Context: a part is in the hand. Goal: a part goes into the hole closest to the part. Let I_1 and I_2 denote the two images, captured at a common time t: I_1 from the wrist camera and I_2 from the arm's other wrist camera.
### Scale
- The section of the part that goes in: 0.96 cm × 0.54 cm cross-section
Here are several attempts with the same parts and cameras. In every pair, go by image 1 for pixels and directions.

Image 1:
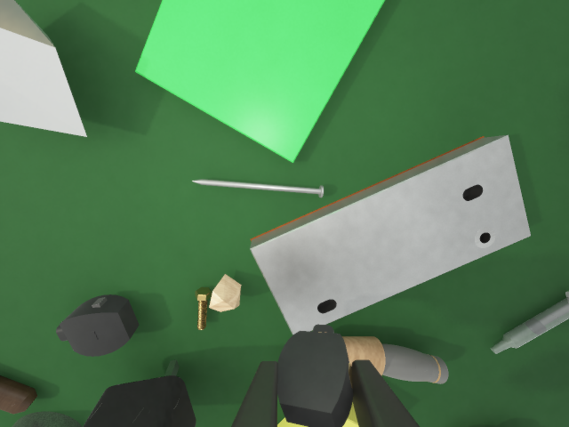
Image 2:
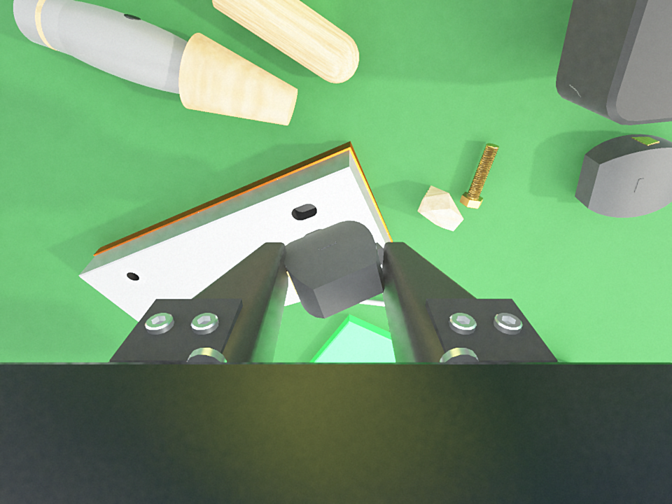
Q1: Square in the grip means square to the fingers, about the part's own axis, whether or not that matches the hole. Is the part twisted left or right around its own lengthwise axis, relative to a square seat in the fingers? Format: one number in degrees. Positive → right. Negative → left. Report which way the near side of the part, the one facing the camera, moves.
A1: -16

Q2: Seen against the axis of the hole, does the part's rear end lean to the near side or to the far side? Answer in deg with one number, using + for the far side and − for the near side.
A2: 6

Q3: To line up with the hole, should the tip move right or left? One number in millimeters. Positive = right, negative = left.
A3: 5.3

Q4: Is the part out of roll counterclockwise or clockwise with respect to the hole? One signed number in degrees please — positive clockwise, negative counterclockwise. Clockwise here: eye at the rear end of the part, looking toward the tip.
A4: 11

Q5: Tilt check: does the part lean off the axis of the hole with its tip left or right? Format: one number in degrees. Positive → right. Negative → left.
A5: 23
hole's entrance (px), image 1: (327,306)
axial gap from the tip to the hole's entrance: 16.3 mm

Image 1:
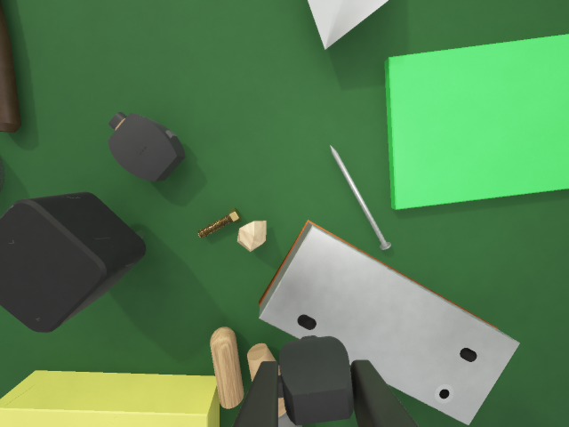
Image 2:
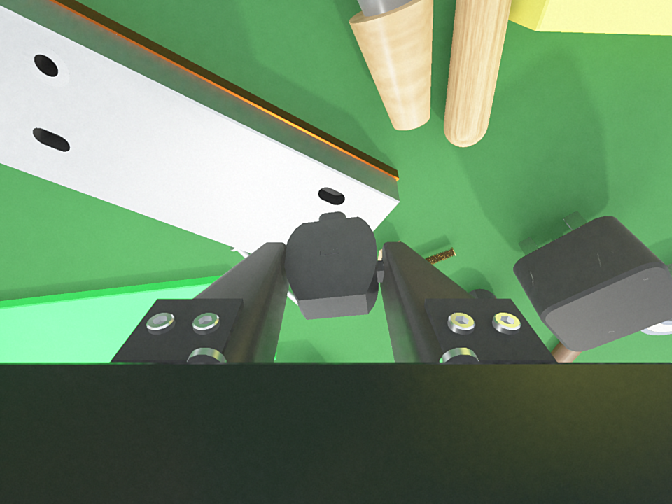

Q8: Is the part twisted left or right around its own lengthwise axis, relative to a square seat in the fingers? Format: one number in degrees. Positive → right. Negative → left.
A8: -8

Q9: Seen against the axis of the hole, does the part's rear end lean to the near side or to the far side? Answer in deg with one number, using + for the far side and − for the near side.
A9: -3

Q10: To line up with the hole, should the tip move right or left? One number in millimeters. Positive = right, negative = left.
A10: 1.2

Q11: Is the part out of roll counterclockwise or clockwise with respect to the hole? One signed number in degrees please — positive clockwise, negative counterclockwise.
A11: -37

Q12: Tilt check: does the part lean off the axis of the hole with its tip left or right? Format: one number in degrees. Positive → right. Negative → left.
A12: 2
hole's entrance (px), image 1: (306,322)
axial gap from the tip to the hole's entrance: 13.4 mm

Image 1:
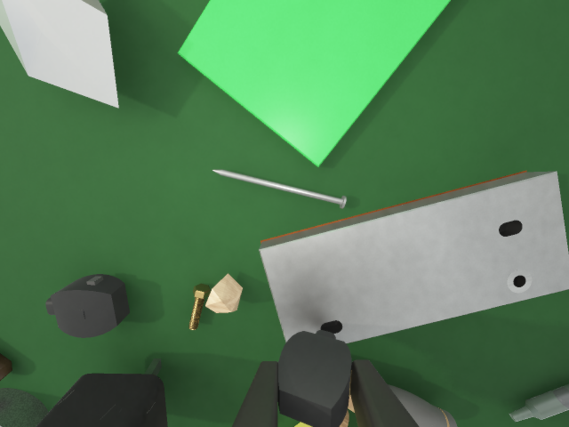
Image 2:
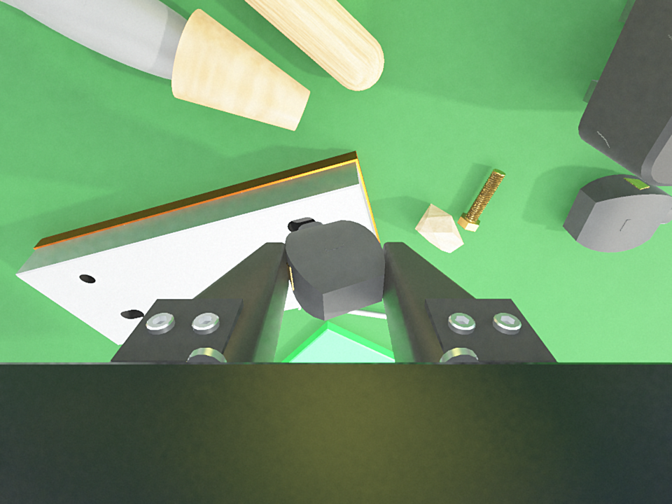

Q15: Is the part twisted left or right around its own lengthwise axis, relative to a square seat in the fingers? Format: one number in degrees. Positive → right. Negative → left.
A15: -1

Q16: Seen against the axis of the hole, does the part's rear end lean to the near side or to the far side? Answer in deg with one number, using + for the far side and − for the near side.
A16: 1

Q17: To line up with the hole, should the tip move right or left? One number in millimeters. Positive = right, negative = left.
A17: 3.5

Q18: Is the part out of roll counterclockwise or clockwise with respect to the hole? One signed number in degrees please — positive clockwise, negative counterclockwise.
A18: 16

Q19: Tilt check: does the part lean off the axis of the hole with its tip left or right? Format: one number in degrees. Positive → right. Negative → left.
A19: 21
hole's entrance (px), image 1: (331,327)
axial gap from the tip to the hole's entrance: 3.8 mm

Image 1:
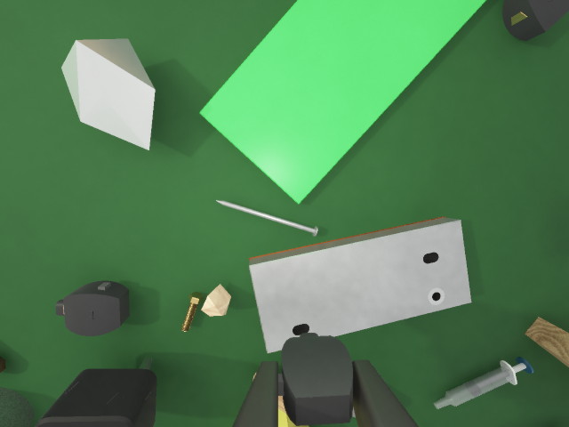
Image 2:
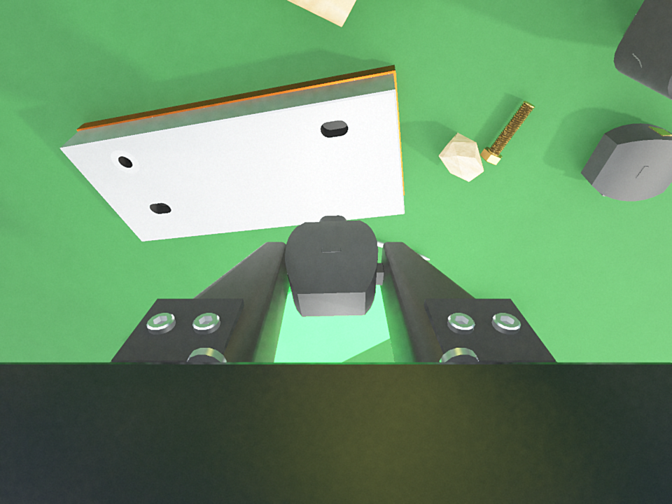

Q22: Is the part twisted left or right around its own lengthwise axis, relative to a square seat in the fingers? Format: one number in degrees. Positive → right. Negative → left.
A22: -2

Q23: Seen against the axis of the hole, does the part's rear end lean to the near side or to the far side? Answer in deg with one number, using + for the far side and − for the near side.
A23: 2

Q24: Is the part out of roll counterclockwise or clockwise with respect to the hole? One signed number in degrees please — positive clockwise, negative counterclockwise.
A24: 9

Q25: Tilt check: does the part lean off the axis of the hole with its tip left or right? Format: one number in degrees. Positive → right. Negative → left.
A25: 5
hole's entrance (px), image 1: (301,329)
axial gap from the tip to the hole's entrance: 33.2 mm

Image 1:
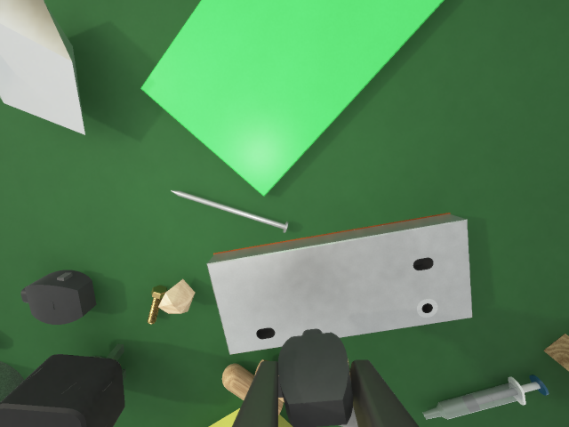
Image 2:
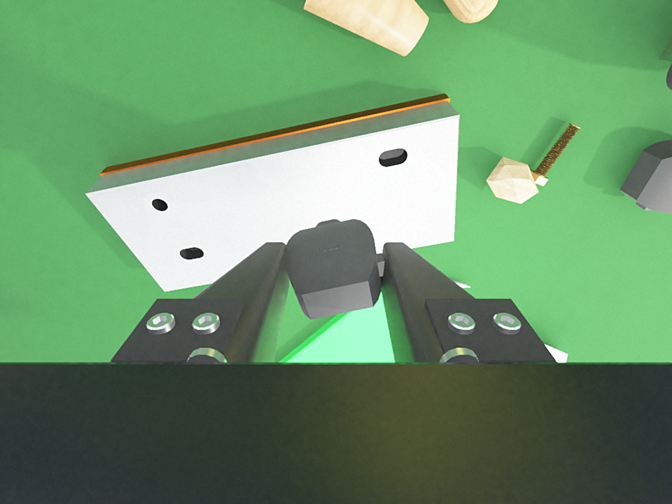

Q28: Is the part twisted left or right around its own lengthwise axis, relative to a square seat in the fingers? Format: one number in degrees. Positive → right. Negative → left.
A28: -11

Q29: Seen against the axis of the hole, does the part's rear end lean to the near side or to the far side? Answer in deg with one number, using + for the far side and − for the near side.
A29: 3

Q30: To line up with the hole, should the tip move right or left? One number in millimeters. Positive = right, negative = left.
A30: -24.2

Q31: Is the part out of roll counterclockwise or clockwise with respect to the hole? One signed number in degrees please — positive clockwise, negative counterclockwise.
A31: 0

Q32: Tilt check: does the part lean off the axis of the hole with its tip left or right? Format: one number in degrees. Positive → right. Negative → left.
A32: 3
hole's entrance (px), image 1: (265,333)
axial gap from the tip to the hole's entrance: 19.3 mm
